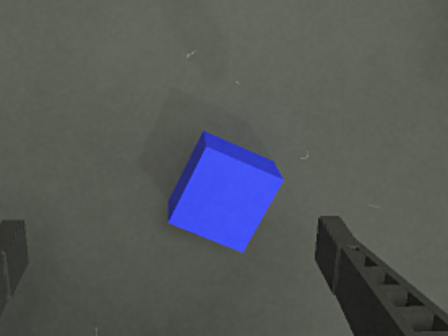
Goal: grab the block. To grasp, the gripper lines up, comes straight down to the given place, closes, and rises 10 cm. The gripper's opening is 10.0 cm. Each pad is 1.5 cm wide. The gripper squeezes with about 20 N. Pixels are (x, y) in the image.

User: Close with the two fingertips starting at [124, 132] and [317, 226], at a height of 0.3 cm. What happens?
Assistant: It's held firmly, and lifts cleanly.
